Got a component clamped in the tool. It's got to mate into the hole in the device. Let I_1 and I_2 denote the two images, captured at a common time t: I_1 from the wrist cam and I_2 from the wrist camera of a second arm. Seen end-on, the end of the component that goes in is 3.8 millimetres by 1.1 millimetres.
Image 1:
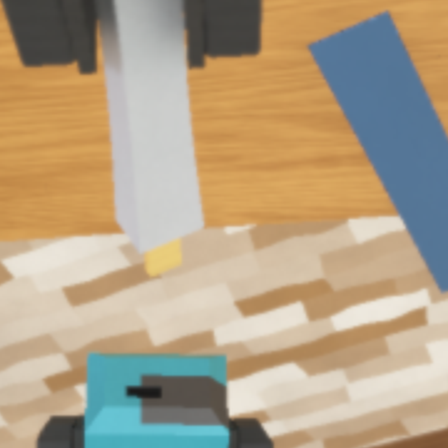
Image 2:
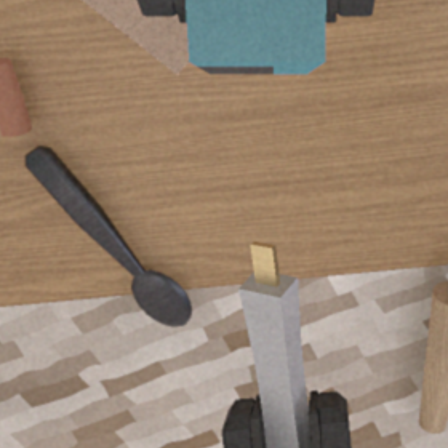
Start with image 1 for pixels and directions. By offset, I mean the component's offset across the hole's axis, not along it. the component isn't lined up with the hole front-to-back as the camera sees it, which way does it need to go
back, away from the camera
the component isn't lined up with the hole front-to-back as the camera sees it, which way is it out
forward, toward the camera
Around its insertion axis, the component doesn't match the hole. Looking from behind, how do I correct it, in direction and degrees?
Clockwise by 27°
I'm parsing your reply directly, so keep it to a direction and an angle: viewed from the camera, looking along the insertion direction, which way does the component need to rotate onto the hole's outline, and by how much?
clockwise 27°
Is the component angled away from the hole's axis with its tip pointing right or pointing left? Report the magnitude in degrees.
6° right
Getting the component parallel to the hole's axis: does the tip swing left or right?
Left
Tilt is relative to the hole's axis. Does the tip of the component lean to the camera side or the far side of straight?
It leans to the camera side, by 2°.
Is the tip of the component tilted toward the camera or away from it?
toward
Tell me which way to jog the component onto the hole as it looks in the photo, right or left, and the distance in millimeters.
Left, 1.7 millimeters
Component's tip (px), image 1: (164, 267)
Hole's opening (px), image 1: (143, 391)
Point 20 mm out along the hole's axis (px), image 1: (147, 290)
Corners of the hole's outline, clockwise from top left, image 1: (126, 386), (160, 386), (160, 397), (126, 397)
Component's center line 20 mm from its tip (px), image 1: (150, 126)
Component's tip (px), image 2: (262, 244)
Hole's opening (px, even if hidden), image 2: (271, 70)
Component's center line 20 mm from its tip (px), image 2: (277, 352)
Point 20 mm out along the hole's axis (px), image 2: (273, 199)
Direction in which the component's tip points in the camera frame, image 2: [-0.10, -0.91, -0.39]
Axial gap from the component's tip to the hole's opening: 26.5 mm
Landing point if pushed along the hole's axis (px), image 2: (259, 74)
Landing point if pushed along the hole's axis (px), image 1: (156, 406)
